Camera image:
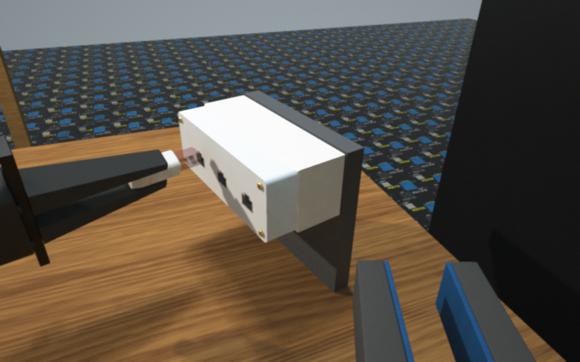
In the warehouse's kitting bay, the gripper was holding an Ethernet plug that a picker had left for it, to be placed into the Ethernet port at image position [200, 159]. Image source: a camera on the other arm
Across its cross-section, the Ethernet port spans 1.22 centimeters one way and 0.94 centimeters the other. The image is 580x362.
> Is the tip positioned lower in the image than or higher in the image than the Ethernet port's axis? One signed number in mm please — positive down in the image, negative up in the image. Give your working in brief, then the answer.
Tip at (196, 155), Ethernet port at (200, 159)
Gap along the axis ≈ 8.1 mm
Pushed straight in, it lands at (206, 152)
Its miss has a component of 5.2 px up in the image
Scale that way ≈ 1.42 px/mm
Offset = 5.2 / 1.42 = 3.7 mm
Answer: -3.7

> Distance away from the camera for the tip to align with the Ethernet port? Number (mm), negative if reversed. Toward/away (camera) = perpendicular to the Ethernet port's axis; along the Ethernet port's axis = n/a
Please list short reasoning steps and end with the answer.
Tip at (196, 155), Ethernet port at (200, 159)
Gap along the axis ≈ 8.1 mm
Pushed straight in, it lands at (206, 152)
Its miss has a component of 8.2 px closer to the camera
Scale that way ≈ 0.49 px/mm
Offset = 8.2 / 0.49 = 16.7 mm
Answer: 16.7
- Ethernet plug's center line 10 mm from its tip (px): (182, 160)
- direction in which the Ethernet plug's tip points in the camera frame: [0.79, -0.32, 0.52]
